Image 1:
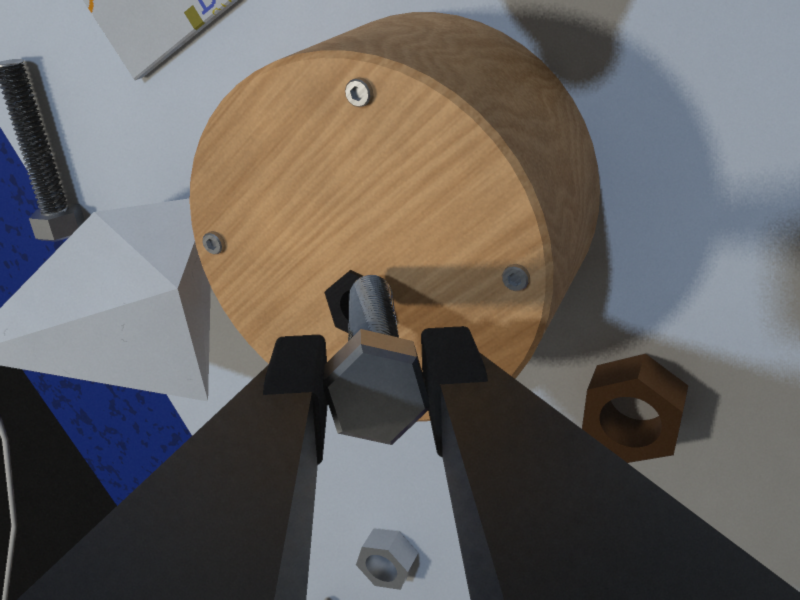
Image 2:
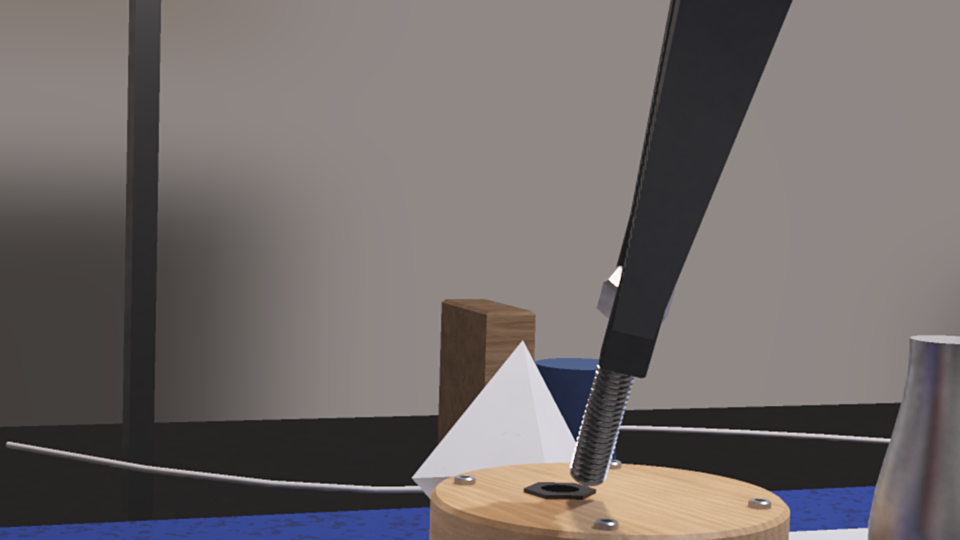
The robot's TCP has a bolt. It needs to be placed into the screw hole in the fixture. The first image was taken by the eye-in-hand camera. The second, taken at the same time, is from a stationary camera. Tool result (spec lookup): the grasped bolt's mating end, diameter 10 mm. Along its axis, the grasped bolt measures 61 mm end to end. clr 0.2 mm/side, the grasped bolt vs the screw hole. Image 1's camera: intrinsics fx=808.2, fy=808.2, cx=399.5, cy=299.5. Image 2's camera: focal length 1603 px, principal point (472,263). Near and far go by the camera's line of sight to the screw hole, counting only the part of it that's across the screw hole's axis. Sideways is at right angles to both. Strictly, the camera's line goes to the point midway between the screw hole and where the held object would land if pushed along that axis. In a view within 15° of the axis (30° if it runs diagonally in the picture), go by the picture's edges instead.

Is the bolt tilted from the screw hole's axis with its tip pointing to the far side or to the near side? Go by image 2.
Far side

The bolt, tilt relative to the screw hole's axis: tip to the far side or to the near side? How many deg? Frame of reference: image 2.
Far side, 28°

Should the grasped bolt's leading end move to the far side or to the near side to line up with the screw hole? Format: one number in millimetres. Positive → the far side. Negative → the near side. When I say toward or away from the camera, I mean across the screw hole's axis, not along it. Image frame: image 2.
6.7

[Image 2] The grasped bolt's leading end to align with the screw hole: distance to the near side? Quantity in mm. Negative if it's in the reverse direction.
-6.7

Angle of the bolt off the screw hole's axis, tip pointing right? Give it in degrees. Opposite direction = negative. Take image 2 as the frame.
-10

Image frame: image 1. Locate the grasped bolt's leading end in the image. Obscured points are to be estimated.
(371,294)

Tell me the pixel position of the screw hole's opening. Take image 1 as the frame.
(359,308)

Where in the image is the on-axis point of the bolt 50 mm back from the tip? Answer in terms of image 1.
(375,373)

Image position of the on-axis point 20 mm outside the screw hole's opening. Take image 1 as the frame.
(319,349)

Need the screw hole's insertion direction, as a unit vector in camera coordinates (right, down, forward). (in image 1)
[0.40, -0.45, 0.80]

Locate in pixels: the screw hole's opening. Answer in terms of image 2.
(560,488)

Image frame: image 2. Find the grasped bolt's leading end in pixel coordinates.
(587,475)

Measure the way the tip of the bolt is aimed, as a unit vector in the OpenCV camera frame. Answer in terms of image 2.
[-0.17, 0.83, 0.52]

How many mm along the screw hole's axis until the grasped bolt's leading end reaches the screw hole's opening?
5.2 mm

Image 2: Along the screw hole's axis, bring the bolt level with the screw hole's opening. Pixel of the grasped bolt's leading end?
(586,494)

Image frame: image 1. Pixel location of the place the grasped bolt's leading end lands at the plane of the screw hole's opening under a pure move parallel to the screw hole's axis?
(380,284)

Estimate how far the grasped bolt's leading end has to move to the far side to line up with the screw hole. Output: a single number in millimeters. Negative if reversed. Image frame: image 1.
9.7

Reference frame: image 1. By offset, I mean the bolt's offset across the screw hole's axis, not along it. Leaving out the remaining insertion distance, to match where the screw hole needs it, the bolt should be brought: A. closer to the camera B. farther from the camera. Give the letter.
B
